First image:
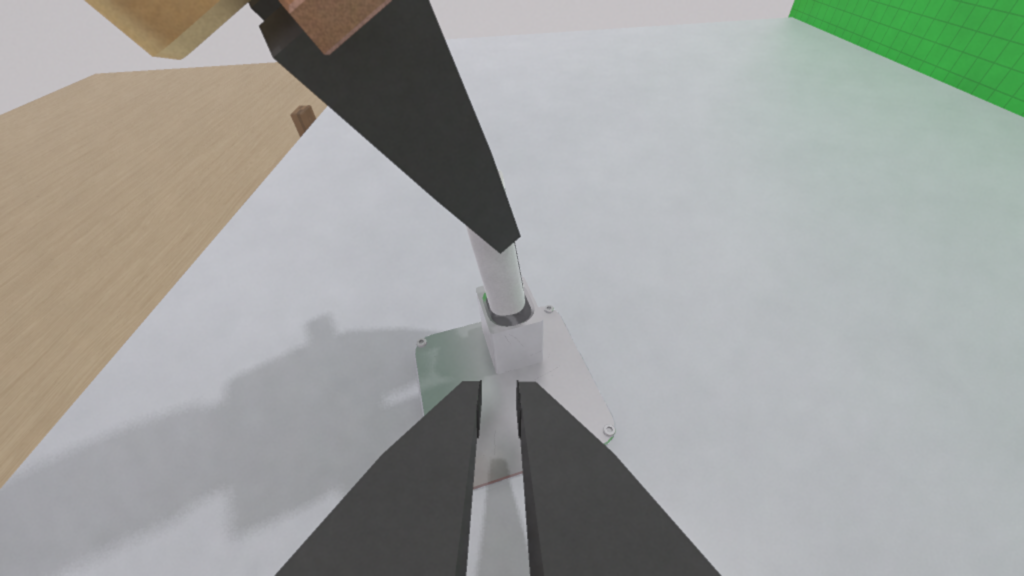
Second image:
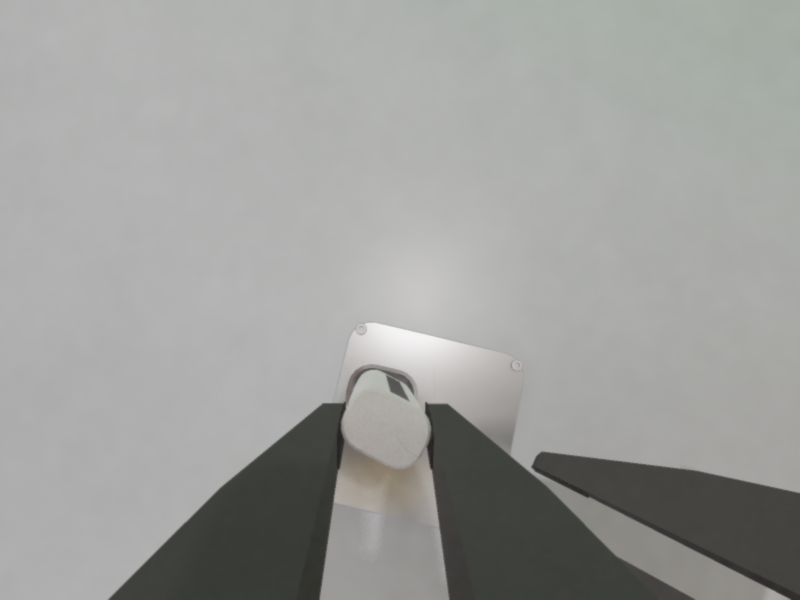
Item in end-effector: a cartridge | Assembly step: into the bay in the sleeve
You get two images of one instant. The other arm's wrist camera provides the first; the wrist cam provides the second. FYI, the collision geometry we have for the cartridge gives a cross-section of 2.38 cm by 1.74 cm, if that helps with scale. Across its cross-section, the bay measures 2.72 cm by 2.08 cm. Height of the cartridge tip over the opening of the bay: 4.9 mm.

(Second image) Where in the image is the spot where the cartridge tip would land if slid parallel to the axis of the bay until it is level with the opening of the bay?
(382, 395)
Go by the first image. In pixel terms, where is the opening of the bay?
(508, 303)
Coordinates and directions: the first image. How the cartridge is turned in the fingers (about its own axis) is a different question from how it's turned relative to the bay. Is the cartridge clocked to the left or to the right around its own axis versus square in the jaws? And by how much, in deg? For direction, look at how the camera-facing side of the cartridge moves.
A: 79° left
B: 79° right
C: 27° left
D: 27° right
C
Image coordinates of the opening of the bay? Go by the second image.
(381, 394)
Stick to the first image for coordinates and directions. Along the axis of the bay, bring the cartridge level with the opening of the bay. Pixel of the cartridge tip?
(507, 303)
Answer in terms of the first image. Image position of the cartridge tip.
(507, 297)
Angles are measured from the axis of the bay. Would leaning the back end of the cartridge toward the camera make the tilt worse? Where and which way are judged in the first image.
Yes
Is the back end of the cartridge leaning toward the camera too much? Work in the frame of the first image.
Yes
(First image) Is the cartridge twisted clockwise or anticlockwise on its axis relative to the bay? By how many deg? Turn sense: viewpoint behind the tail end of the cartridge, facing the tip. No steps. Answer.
14° clockwise
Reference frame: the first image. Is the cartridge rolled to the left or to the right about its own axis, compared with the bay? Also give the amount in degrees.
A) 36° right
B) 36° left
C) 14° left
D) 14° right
C
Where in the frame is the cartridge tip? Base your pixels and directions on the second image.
(382, 395)
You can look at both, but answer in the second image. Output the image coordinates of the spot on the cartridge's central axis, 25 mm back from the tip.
(383, 405)
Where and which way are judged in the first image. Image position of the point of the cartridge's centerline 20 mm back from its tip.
(500, 269)
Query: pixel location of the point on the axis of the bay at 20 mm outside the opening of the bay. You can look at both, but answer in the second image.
(381, 395)
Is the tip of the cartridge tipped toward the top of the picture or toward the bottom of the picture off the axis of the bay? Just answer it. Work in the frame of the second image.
Up
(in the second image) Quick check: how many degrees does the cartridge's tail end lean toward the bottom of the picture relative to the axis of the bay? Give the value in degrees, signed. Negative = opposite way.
6
